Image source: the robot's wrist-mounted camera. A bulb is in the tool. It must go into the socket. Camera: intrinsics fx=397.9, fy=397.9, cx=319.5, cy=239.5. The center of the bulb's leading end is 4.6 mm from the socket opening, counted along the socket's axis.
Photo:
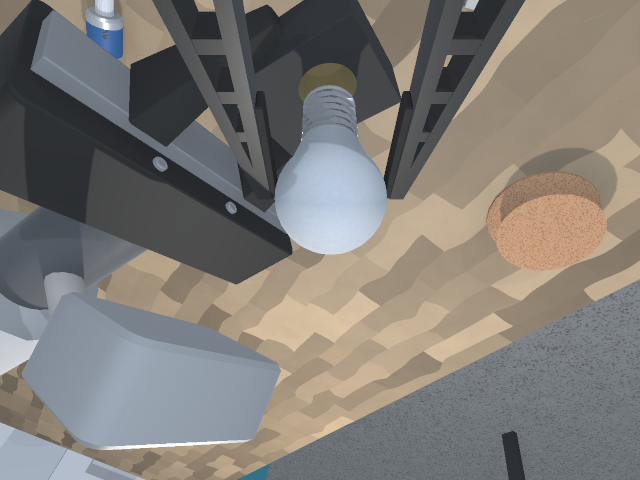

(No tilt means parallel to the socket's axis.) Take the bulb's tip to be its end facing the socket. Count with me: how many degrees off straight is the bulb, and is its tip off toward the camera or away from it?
1.9 degrees, away from the camera.
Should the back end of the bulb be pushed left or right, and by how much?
Right, 5.8°
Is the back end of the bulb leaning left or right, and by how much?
Left, 5.8°
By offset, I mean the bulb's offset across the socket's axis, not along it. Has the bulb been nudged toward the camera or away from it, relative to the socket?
Away from it
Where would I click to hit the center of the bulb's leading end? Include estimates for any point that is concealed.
[329, 105]
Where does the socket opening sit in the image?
[327, 88]
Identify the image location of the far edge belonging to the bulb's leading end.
[331, 123]
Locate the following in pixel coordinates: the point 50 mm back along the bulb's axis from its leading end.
[331, 244]
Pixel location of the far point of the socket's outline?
[331, 109]
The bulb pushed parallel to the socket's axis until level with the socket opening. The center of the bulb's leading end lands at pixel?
[327, 95]
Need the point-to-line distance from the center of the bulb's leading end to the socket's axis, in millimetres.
3 mm
